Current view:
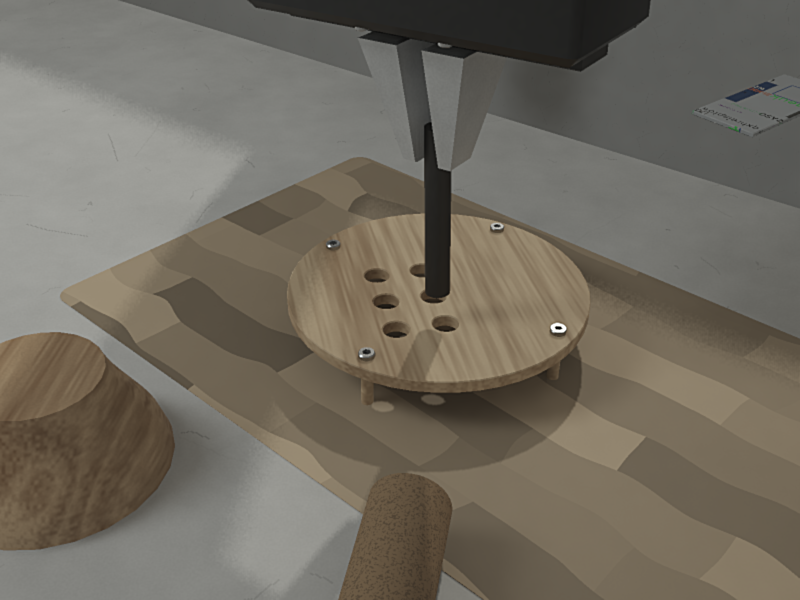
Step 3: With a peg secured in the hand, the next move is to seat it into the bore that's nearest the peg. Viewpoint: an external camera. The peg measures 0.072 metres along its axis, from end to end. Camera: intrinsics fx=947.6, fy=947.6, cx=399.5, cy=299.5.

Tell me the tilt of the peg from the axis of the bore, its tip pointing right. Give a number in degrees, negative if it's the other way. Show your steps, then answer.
Tip at (437, 291)
50 mm back along its center line: (437, 180)
If it were straight, that would be at (441, 182)
The difference has a component of 3.7 px left
At about 2.61 px/mm, that's 3.7 / 2.61 = 1.4 mm
Its back end leans asin(1.4 / 50) = 2° that way, so its tip points right
=> +2
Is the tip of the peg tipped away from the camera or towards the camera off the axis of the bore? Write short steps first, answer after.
If it were straight, the peg would be seen about 56° from end-on
It's seen about 58° from end-on
Its back end leans 58 - 56 = 2° away from the camera, so its tip points towards the camera
=> towards
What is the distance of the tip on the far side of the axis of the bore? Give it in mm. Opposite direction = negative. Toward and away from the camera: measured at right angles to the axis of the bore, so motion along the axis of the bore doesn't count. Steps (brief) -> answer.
Tip at (437, 291), bore at (445, 323)
Gap along the axis ≈ 13.3 mm
Pushed straight in, it lands at (436, 317)
Its miss has a component of 5.1 px away from the camera
Scale that way ≈ 1.39 px/mm
Offset = 5.1 / 1.39 = 3.7 mm
=> +3.7
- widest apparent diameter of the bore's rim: 27 px
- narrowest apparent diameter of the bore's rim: 16 px
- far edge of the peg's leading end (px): (437, 284)
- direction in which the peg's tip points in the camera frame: [0.02, 0.84, 0.54]
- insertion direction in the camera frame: [-0.01, 0.83, 0.56]
